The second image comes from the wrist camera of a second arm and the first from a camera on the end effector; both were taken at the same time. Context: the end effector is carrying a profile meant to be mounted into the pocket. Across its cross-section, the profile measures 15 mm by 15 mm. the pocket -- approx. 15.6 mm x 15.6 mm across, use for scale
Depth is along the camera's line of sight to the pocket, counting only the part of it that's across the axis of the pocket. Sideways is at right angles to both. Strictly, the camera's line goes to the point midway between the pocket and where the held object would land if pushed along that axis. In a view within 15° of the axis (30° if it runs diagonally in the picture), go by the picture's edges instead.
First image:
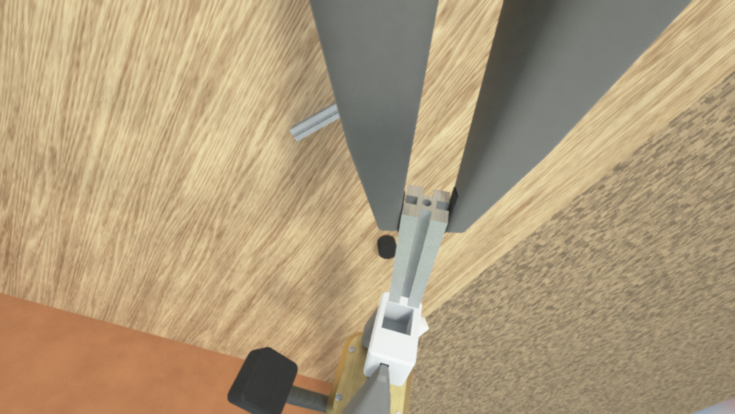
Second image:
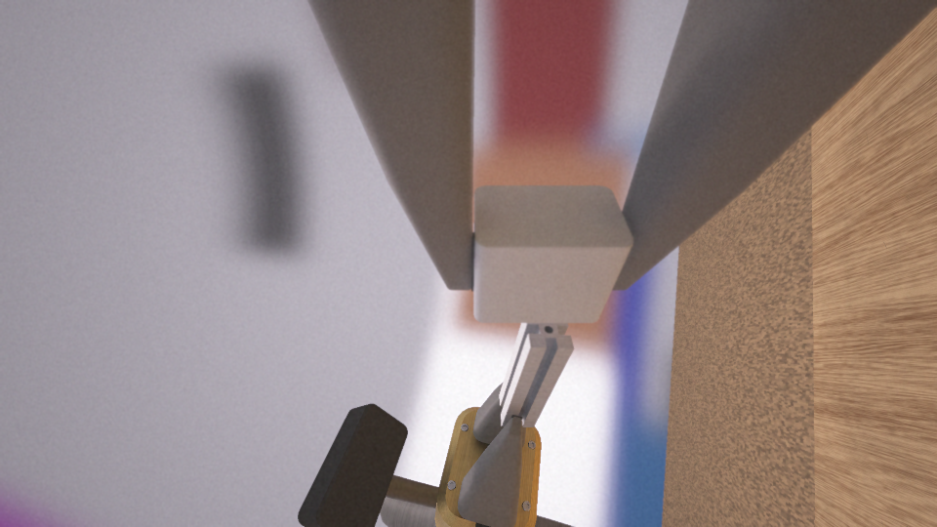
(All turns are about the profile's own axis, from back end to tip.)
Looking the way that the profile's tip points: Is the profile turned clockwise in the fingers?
Yes
